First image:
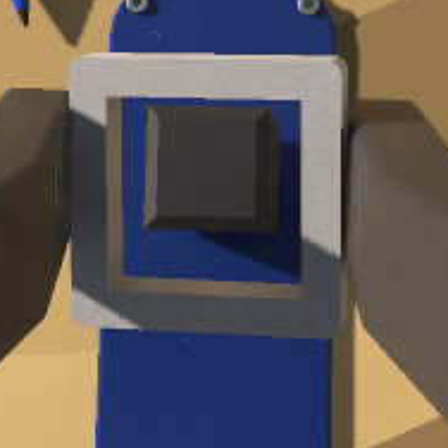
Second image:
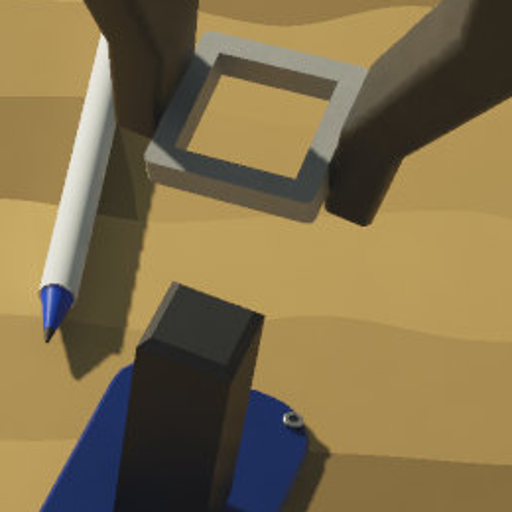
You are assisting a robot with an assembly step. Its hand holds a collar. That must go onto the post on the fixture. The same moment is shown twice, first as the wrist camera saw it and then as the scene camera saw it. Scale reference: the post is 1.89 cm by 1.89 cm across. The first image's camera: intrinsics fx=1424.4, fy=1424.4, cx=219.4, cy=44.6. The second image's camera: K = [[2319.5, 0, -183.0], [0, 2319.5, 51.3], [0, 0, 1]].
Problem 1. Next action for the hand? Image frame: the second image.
Tilt the collar's back end 9.8° right and 10.6° away from the camera, pivoting on its leading end. Shift the collar 4.2 mm left and 5.7 mm away from the camera. Then slide it straight on.
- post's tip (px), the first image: [206, 167]
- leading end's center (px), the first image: [214, 186]
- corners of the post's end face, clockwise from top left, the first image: [158, 117], [256, 119], [254, 218], [155, 216]
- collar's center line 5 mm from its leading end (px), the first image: [205, 195]
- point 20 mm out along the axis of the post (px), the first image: [195, 160]
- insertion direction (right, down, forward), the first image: [0.07, 0.13, 0.99]
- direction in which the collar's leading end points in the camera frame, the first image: [0.19, -0.08, 0.98]
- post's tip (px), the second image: [202, 324]
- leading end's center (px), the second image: [258, 136]
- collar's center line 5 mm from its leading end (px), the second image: [256, 118]
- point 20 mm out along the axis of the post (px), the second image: [214, 252]
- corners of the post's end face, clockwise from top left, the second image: [179, 284], [253, 311], [225, 365], [150, 336]
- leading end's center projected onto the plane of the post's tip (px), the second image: [220, 351]
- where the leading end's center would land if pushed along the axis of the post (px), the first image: [241, 199]
